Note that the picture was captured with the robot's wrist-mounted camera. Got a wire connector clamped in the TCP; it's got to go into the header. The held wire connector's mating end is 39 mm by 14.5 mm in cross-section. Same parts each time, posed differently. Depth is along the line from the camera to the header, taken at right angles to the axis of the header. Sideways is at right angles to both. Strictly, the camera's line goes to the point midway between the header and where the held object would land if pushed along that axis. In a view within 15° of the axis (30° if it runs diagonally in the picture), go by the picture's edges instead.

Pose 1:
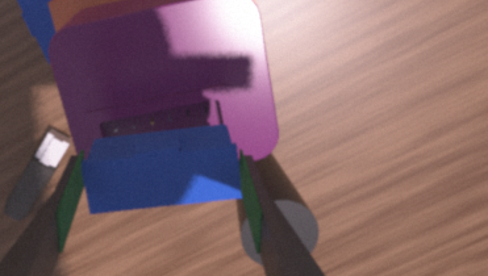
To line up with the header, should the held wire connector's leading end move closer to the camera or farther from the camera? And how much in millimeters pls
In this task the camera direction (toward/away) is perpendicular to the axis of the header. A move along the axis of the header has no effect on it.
0.0 mm
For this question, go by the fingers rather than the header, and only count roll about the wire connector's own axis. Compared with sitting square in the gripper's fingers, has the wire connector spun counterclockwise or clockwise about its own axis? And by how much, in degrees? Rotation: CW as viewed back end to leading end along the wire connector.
Counterclockwise, 7°
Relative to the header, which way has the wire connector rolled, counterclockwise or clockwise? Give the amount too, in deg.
Clockwise, 5°
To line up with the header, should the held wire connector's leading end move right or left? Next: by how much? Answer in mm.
0.0 mm
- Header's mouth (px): [163, 131]
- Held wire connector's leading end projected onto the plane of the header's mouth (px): [162, 131]
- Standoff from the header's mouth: 17.1 mm

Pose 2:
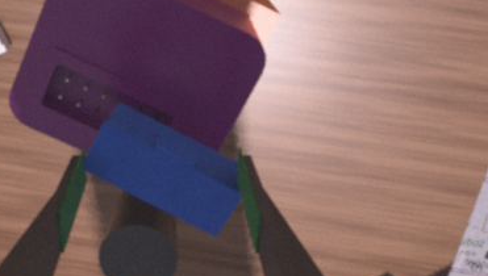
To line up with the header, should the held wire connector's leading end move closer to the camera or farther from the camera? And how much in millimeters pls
Closer, 3.2 mm
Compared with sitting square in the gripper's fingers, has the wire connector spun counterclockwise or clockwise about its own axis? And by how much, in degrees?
Clockwise, 27°
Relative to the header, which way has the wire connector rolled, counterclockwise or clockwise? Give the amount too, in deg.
Clockwise, 2°
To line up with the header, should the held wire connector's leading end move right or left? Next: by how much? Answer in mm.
Left, 20.7 mm
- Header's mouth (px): [107, 110]
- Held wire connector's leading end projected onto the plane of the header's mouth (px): [170, 138]
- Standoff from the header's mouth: 9.5 mm

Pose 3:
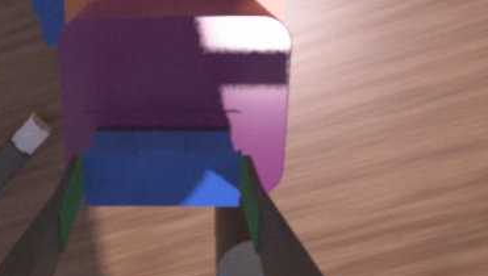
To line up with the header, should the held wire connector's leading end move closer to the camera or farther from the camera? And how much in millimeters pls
0.0 mm
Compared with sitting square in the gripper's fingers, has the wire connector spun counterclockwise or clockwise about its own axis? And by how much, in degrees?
0°
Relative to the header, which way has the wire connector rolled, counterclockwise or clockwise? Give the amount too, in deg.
0°
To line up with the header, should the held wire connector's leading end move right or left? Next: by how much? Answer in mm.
0.0 mm
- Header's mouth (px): [162, 148]
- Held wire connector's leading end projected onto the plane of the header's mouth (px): [162, 148]
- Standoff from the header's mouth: 3.9 mm

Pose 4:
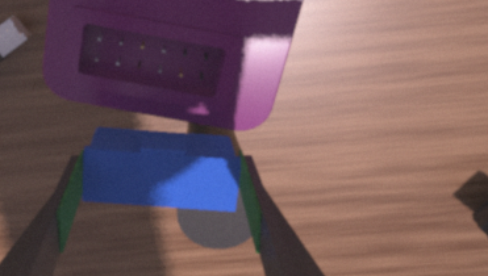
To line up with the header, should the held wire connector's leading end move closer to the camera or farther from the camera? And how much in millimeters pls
Closer, 27.2 mm
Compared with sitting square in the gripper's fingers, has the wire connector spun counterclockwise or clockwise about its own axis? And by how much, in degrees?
Clockwise, 5°
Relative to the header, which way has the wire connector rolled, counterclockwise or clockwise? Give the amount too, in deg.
Counterclockwise, 6°
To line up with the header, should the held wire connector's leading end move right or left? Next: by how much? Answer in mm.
Left, 5.6 mm
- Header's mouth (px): [150, 61]
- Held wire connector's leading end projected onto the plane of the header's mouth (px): [161, 150]
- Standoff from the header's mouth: 2.5 mm

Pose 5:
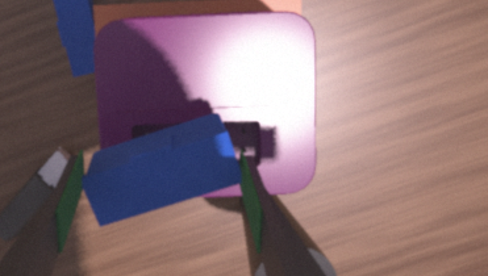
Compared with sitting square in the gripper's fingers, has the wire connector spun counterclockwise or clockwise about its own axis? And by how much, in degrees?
Counterclockwise, 19°
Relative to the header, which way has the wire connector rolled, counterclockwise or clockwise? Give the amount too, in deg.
Counterclockwise, 17°
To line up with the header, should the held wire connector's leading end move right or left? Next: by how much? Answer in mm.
Right, 10.2 mm
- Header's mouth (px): [196, 145]
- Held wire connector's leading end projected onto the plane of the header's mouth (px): [163, 146]
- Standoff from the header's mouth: 8.0 mm

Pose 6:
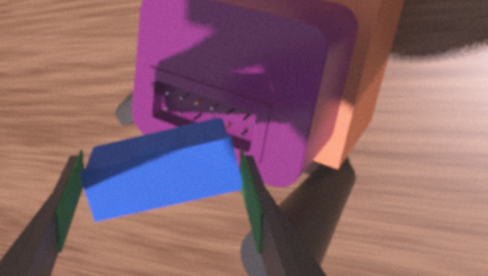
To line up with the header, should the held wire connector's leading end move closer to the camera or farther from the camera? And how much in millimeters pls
Farther, 3.1 mm
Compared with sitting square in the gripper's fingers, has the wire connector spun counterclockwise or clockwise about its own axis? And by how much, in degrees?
Counterclockwise, 14°
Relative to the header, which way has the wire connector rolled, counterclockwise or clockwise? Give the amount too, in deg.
Counterclockwise, 21°
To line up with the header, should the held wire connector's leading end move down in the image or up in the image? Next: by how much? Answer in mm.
Up, 3.6 mm
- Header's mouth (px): [200, 115]
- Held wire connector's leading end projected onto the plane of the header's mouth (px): [212, 119]
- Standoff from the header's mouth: 31.3 mm

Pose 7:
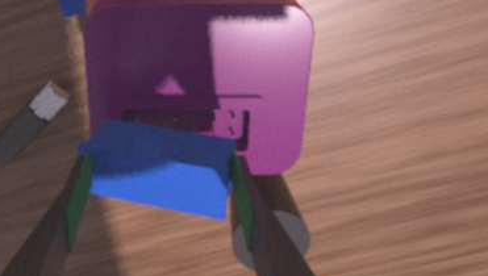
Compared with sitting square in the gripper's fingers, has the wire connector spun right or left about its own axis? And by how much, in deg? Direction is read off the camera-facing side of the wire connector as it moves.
Right, 1°
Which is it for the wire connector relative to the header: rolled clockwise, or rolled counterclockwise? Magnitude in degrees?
Clockwise, 1°
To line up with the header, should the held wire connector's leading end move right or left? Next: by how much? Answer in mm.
Right, 5.1 mm
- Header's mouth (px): [185, 131]
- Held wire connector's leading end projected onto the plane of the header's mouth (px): [168, 131]
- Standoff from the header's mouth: 11.2 mm

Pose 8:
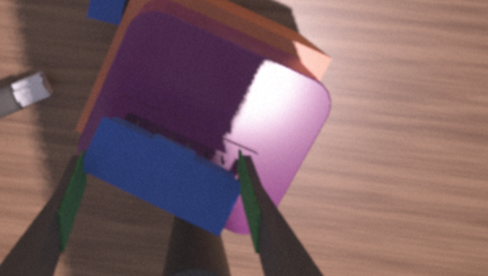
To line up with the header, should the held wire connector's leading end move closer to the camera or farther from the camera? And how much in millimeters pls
Farther, 1.3 mm
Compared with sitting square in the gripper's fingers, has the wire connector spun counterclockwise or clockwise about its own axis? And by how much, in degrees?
Clockwise, 26°
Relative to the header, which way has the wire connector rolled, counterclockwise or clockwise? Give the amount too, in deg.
Clockwise, 1°
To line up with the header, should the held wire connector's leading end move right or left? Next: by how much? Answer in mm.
Right, 3.6 mm
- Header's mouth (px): [176, 156]
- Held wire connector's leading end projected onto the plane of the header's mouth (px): [165, 151]
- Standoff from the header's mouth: 11.1 mm
